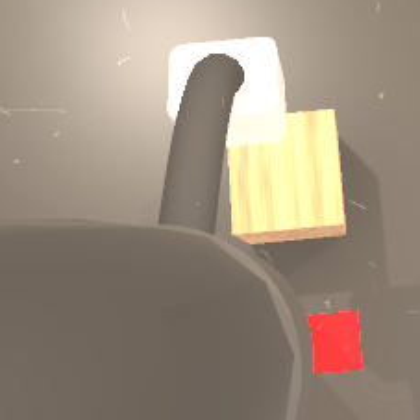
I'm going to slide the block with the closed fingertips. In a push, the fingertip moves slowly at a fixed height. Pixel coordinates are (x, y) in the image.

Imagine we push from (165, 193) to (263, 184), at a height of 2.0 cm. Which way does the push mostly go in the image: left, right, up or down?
right

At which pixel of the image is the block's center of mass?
(289, 180)

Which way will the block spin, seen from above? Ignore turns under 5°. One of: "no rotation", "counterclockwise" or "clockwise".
no rotation
